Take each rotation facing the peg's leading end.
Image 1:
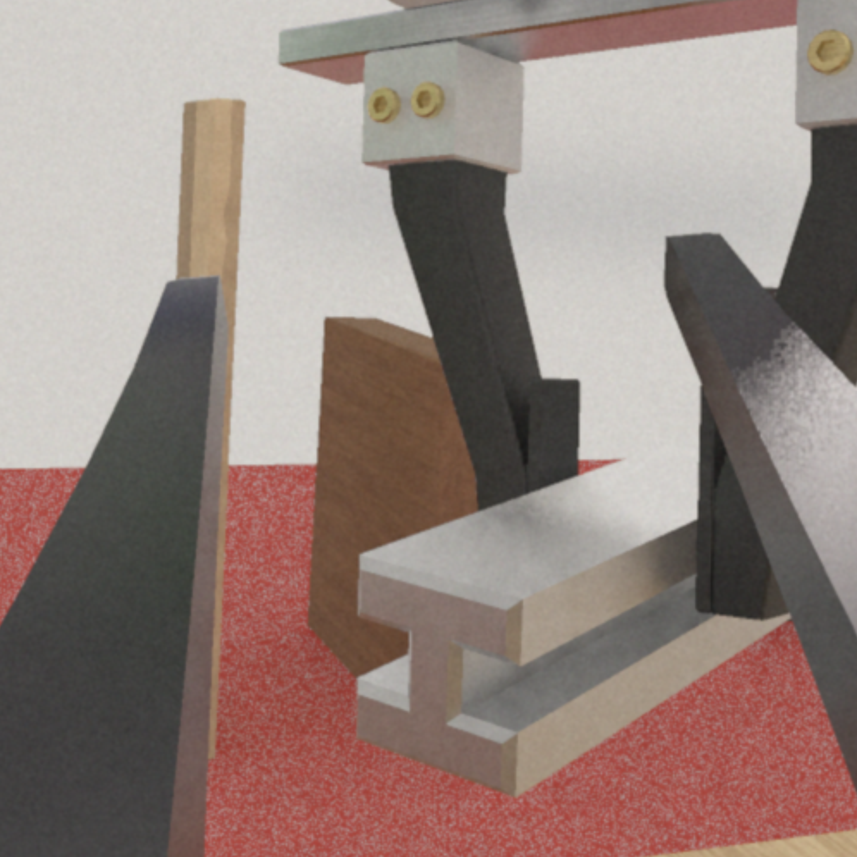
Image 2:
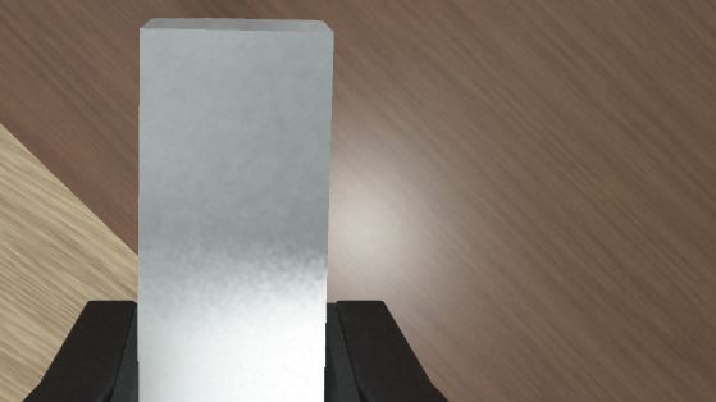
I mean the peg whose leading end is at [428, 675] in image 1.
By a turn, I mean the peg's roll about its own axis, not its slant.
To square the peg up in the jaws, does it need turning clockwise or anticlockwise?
Anticlockwise
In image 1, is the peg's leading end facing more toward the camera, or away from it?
Toward
